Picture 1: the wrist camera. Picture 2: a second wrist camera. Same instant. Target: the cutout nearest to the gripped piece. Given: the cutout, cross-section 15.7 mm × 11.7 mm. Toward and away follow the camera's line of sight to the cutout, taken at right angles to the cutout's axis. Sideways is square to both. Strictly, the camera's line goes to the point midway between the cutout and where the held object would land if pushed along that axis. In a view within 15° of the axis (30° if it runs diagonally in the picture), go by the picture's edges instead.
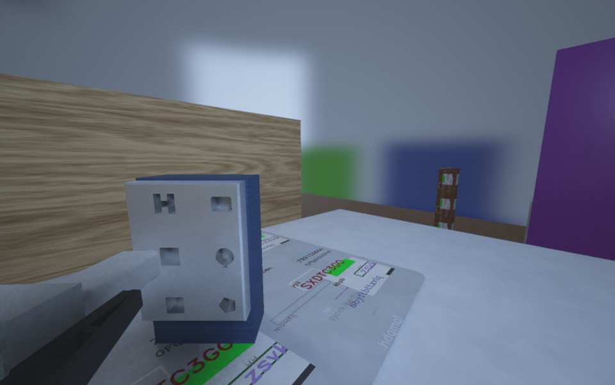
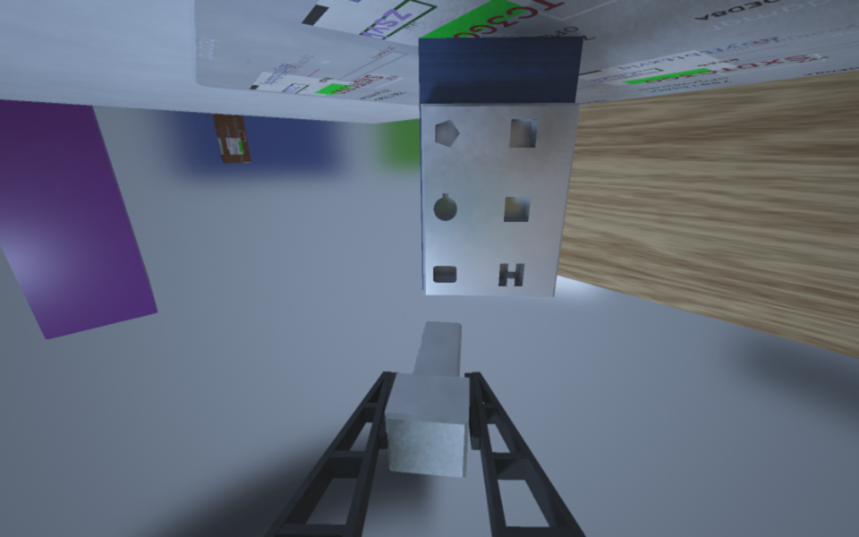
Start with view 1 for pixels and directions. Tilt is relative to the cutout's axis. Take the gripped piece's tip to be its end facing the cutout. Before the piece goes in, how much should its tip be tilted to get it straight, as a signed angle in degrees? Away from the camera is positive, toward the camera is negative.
-4.8°
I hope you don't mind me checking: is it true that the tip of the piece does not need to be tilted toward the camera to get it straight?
No
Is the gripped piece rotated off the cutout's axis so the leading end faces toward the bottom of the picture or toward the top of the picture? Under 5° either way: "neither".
neither
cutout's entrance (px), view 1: [221, 204]
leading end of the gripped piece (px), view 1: [140, 263]
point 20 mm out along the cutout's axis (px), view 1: [210, 209]
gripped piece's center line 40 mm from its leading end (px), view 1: [29, 331]
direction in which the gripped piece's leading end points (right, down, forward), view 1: [-0.07, -0.12, 0.99]
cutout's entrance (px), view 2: [444, 274]
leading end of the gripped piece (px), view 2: [443, 333]
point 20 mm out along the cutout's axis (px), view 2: [444, 285]
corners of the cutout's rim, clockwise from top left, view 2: [432, 265], [456, 266], [456, 282], [432, 282]
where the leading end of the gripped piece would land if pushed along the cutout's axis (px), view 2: [444, 264]
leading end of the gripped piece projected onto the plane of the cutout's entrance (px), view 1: [221, 213]
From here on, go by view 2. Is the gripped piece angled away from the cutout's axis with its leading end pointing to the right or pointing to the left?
right
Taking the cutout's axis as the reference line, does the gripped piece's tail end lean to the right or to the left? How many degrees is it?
left, 3.8°
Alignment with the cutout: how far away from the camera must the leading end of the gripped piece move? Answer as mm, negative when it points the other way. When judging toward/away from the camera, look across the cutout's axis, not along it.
7.1
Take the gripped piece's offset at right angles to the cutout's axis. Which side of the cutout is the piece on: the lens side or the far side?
the lens side
